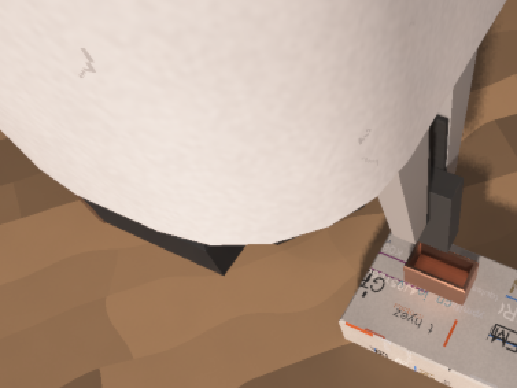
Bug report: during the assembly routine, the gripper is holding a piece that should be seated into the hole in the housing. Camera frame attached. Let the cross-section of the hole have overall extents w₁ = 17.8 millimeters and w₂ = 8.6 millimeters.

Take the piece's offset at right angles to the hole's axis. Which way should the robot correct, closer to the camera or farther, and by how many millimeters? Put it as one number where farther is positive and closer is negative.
-6.0 mm

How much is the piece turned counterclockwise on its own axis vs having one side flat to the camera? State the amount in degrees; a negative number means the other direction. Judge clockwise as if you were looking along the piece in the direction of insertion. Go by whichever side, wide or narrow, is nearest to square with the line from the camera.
-25

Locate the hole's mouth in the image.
(441, 264)

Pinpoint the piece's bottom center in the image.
(426, 232)

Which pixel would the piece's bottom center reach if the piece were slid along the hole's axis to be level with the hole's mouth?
(426, 246)

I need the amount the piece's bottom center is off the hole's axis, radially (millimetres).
7.6
